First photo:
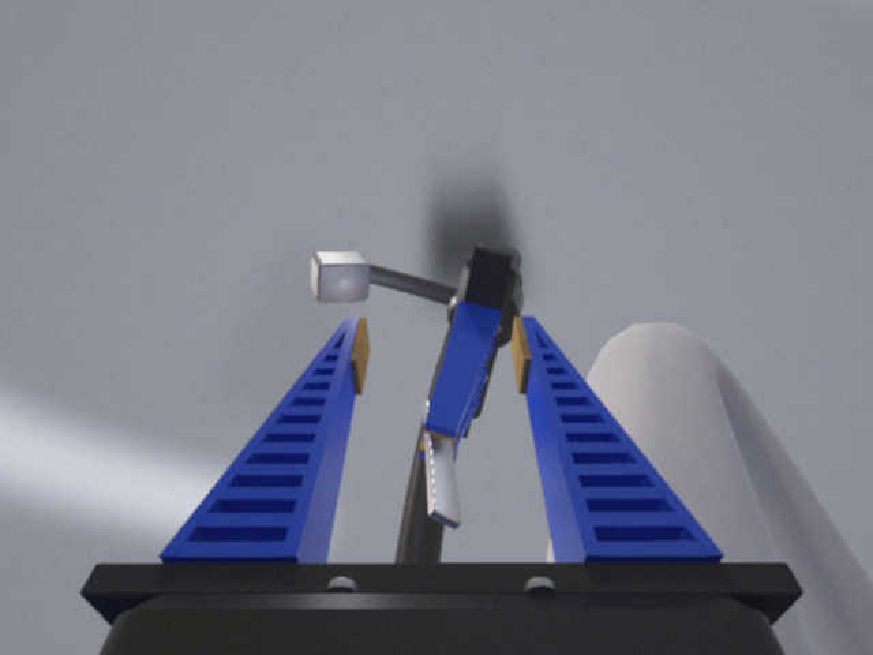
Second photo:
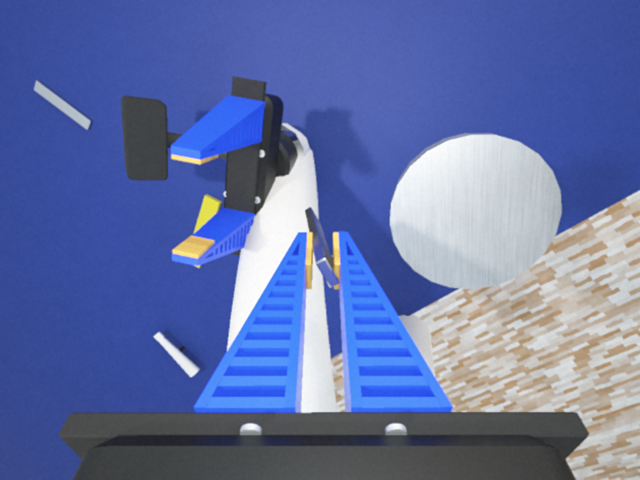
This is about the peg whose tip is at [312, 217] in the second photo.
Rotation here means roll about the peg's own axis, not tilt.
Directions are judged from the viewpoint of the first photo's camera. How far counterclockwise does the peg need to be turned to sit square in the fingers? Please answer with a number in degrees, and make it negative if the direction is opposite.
+27

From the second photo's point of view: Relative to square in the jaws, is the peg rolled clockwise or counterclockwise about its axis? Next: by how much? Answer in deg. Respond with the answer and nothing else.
Counterclockwise, 27°

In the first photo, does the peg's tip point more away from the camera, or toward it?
Toward
